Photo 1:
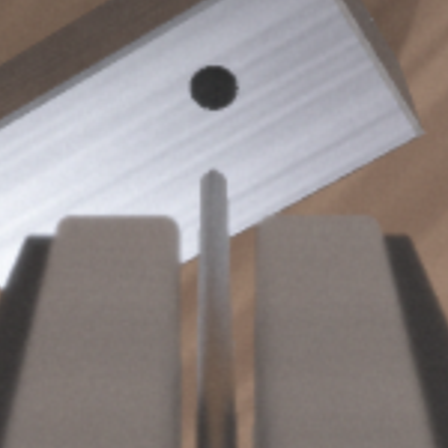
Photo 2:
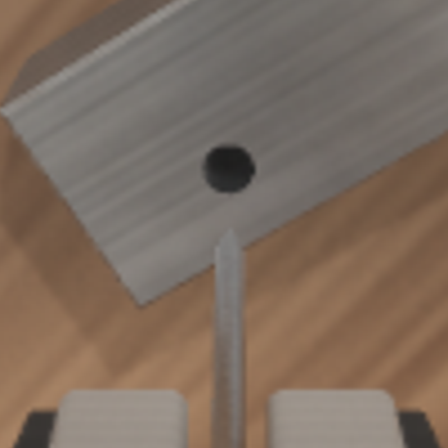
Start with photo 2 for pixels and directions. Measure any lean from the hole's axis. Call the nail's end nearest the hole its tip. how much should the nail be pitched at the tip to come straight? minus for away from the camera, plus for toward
-7°
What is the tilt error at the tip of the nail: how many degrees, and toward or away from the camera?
7° toward the camera
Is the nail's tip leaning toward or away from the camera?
It's leaning toward the camera.
